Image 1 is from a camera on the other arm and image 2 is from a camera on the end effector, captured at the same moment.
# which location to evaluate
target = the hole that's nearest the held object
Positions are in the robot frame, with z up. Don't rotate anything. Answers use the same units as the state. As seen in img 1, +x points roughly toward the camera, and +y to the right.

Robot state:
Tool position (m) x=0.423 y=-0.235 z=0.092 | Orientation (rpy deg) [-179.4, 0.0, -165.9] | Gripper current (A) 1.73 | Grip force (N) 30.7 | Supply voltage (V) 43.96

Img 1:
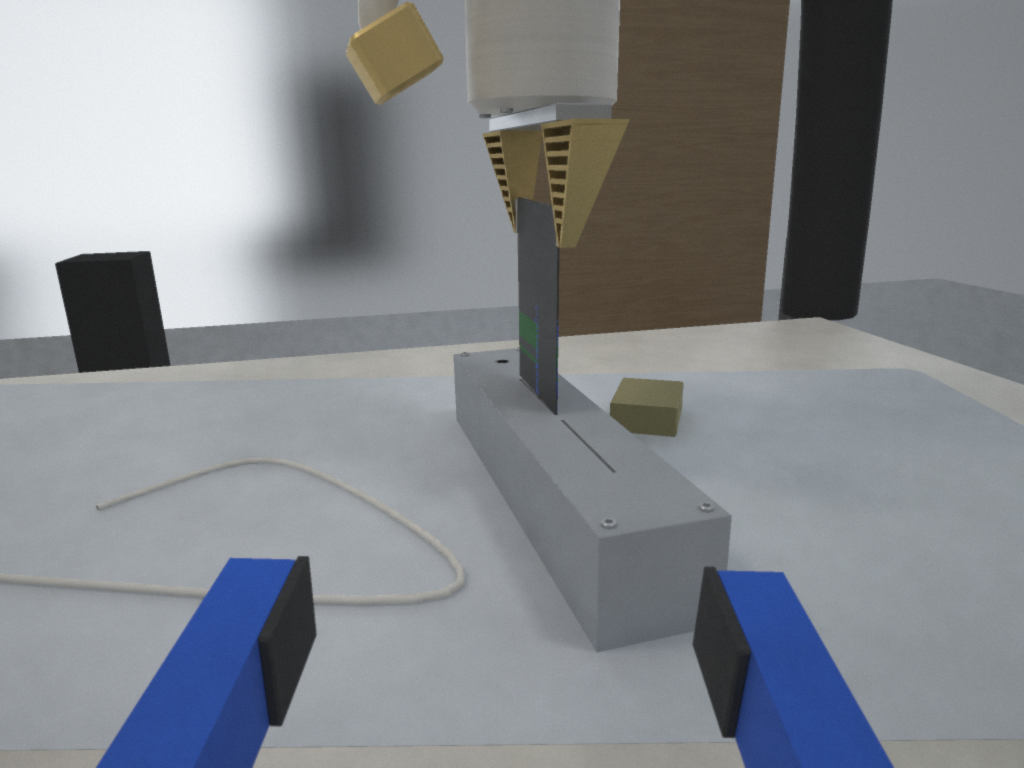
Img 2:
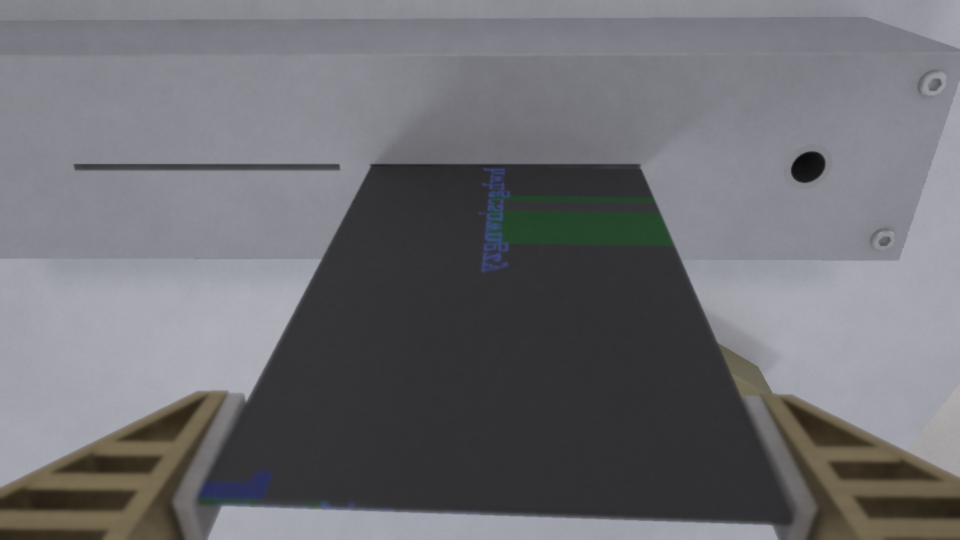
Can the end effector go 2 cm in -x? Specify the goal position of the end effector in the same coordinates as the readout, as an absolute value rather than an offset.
x=0.403 y=-0.235 z=0.092
